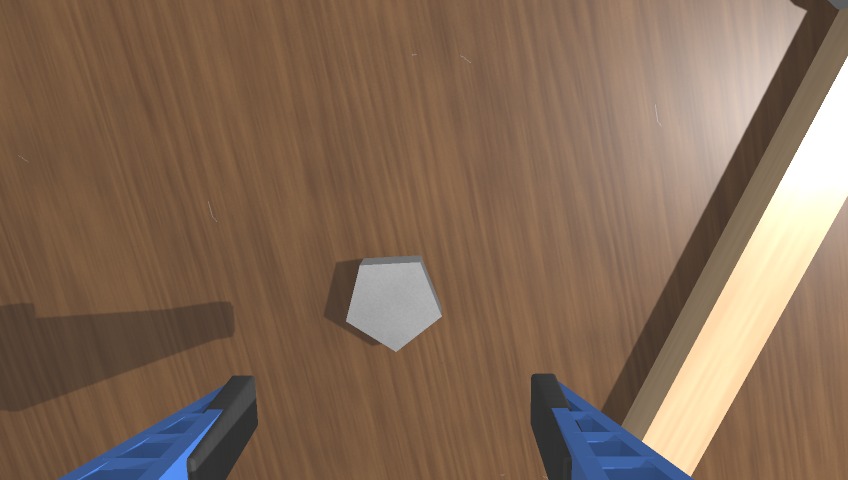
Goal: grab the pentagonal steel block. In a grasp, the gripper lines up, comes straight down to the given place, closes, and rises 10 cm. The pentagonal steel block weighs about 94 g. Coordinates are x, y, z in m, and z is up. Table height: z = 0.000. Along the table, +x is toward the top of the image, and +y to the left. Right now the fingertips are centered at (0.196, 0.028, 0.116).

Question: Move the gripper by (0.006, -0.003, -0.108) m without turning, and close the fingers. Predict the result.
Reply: It's held firmly, and lifts cleanly.
